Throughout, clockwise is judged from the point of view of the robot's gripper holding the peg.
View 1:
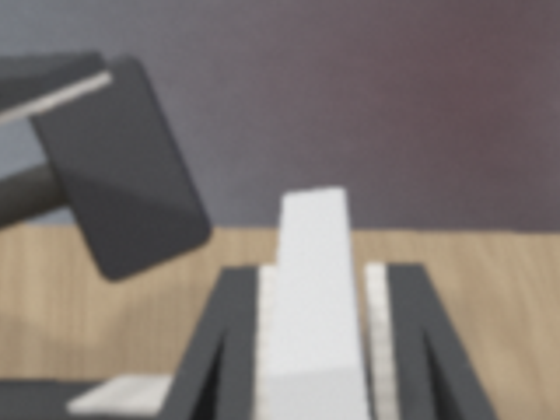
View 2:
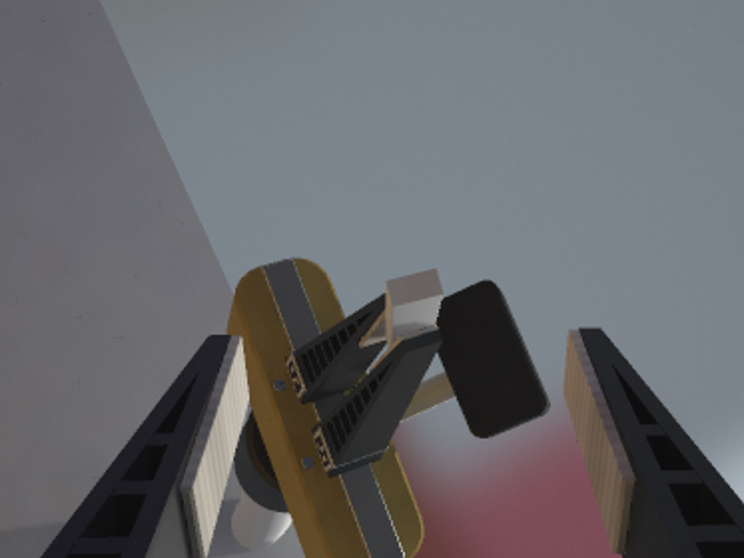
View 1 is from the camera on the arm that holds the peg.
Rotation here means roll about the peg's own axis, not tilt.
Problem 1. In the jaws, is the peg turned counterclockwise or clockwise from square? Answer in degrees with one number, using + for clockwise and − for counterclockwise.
-6
